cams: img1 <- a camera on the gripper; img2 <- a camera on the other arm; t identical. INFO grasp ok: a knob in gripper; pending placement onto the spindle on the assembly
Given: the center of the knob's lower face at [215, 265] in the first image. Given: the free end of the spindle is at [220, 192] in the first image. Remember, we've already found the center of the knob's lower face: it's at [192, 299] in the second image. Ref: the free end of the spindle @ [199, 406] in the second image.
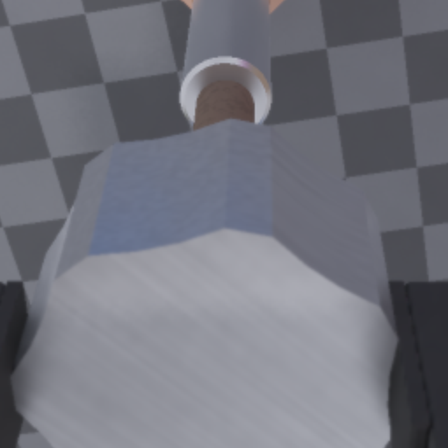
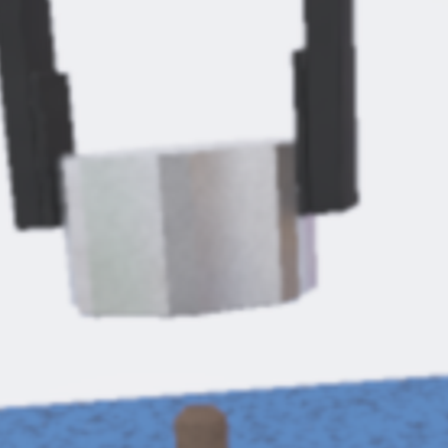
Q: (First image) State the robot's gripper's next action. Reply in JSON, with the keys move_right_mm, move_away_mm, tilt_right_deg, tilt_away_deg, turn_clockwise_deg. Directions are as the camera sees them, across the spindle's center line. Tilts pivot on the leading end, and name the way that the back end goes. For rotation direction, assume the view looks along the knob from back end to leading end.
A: {"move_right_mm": 0.0, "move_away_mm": 0.0, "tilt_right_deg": 0, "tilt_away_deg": 0, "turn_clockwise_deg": 0}
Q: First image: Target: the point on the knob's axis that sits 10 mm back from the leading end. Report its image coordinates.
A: [212, 327]
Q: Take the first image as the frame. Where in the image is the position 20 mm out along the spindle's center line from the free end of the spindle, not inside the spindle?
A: [213, 300]
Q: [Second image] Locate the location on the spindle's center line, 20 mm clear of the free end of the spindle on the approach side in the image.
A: [189, 254]
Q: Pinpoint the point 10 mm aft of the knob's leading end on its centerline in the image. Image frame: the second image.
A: [187, 220]
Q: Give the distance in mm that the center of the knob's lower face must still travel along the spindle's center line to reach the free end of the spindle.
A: 14 mm
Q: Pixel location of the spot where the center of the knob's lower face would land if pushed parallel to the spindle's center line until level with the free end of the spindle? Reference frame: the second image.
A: [199, 406]
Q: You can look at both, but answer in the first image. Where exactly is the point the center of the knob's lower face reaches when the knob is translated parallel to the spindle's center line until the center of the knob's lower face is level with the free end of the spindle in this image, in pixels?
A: [220, 192]
